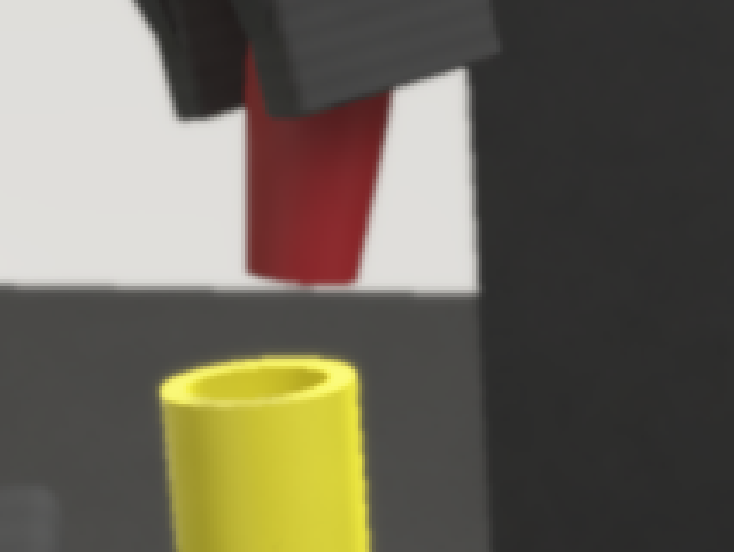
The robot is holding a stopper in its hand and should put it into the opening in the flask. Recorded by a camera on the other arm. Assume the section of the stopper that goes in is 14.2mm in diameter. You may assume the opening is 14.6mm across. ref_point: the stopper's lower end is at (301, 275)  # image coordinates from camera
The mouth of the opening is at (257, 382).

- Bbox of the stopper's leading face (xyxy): [243, 264, 358, 286]
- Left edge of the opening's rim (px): (184, 388)
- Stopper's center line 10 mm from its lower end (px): (311, 173)
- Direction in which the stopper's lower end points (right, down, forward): [-0.08, 0.95, 0.31]
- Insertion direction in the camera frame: [0.10, 0.95, 0.29]
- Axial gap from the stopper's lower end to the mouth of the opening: 10.0 mm
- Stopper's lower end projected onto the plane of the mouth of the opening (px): (308, 374)
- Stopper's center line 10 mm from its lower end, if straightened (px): (293, 173)
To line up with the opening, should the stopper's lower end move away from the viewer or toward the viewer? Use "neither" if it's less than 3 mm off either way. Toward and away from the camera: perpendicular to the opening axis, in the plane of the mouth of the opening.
neither
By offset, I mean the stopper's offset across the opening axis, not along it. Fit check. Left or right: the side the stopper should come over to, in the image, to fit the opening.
Left
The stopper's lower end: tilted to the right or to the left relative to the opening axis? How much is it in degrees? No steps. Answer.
Left, 10 deg
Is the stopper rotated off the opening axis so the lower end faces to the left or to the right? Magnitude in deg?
Left, 10 deg
